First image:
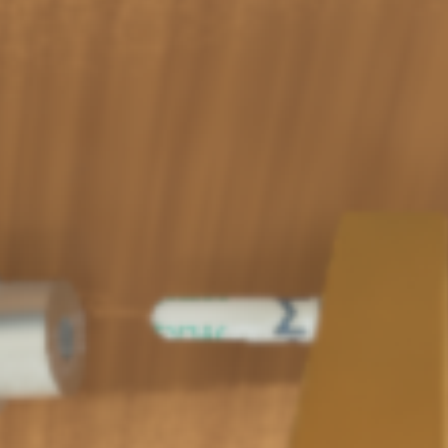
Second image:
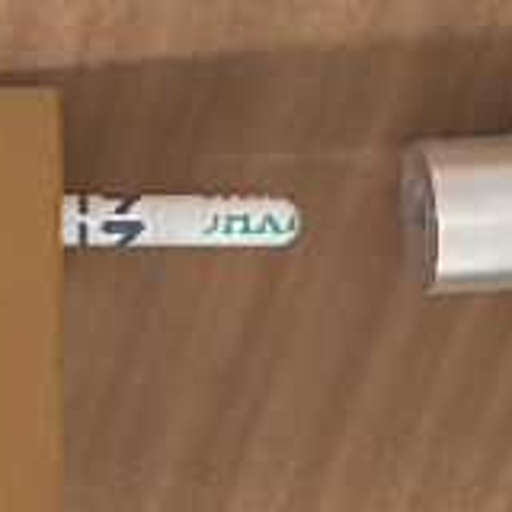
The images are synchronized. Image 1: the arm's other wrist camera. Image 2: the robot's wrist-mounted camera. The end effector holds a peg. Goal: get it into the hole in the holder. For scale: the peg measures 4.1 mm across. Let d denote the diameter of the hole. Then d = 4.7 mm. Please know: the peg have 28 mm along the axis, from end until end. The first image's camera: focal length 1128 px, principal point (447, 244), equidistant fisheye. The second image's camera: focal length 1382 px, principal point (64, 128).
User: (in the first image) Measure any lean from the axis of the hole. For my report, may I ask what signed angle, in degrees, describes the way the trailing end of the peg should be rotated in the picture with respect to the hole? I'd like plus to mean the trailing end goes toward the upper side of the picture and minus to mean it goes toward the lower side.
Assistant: +3°
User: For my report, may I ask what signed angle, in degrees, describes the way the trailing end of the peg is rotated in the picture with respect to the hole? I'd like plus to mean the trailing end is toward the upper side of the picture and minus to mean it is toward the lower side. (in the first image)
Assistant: -3°
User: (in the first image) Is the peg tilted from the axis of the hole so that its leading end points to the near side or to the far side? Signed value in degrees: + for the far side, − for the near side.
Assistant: -2
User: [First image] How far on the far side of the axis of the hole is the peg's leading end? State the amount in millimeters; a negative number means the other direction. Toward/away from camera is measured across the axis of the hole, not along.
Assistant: 2
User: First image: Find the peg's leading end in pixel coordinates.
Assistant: (153, 318)
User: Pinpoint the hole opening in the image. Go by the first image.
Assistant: (66, 338)
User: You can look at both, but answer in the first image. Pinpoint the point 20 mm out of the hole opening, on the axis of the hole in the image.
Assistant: (251, 329)
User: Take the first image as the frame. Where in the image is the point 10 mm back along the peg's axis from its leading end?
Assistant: (248, 319)
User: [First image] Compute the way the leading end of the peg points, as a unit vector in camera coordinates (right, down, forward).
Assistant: [-1.00, 0.00, 0.00]
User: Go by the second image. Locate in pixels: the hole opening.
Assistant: (419, 217)
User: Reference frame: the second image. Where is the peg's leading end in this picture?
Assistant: (299, 220)
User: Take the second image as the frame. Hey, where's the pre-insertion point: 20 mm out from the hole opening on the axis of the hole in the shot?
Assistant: (171, 231)
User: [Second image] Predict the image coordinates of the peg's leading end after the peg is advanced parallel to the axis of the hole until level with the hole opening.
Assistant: (412, 214)
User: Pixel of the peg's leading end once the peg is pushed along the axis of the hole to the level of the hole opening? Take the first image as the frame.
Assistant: (70, 322)
